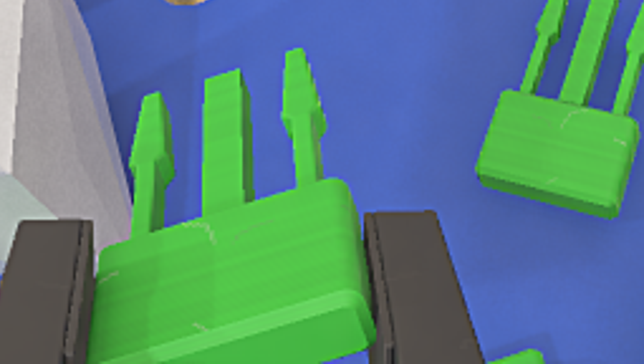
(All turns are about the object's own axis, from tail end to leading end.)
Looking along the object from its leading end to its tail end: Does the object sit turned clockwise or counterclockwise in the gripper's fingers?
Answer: clockwise

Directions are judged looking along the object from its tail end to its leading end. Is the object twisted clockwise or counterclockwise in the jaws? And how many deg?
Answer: 18.5° counterclockwise

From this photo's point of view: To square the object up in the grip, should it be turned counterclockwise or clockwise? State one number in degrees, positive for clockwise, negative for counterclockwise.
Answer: 18.5
